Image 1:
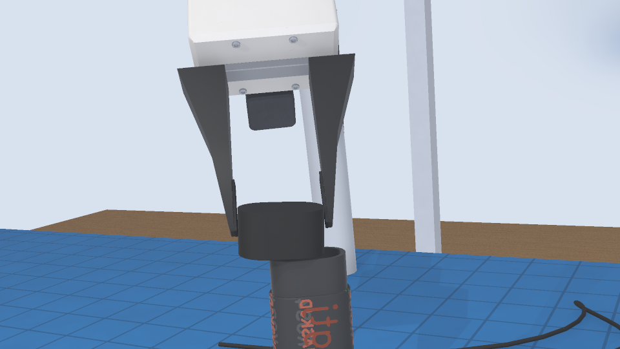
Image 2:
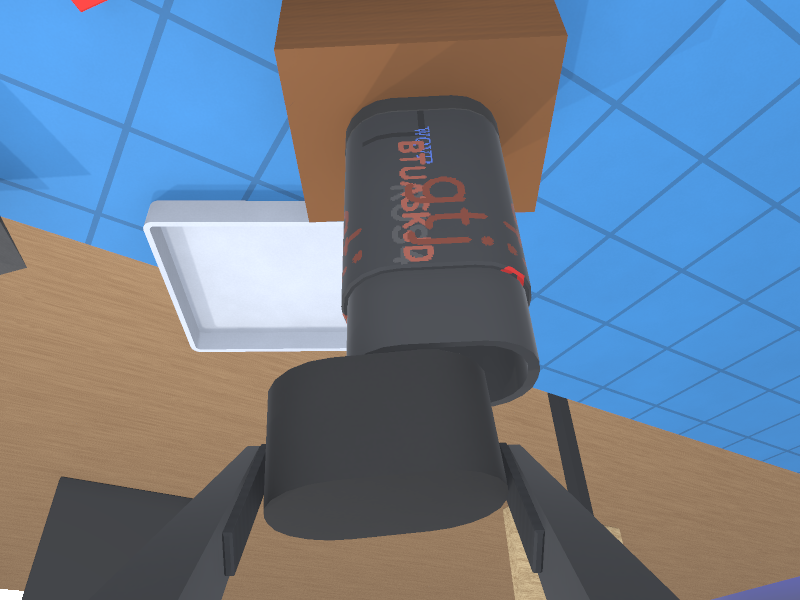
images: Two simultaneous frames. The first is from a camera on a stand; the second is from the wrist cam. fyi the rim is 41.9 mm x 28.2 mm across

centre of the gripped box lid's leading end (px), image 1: (281,252)
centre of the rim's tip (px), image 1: (307,254)
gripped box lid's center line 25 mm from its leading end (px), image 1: (280,207)
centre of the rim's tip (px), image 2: (442,379)
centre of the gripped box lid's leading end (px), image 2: (378,394)
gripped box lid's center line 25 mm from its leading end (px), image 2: (387,508)
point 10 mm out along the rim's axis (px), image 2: (446,420)
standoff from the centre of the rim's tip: 2.4 mm
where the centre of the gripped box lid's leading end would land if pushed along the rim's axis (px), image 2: (378,384)
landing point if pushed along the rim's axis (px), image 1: (281,256)
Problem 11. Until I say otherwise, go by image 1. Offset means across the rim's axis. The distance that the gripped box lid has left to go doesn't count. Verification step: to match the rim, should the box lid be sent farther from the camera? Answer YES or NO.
YES
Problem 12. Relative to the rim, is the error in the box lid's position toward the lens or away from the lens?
Toward the lens
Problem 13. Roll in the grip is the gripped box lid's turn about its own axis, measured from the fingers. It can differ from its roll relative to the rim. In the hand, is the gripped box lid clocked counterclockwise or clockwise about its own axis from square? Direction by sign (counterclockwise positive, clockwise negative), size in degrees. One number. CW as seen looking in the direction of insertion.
2
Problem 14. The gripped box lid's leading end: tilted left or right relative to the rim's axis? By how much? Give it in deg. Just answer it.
left, 3°
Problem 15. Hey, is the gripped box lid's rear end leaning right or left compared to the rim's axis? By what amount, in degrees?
right, 3°
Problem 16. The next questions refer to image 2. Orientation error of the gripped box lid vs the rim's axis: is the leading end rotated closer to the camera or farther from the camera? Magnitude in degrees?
closer, 1°
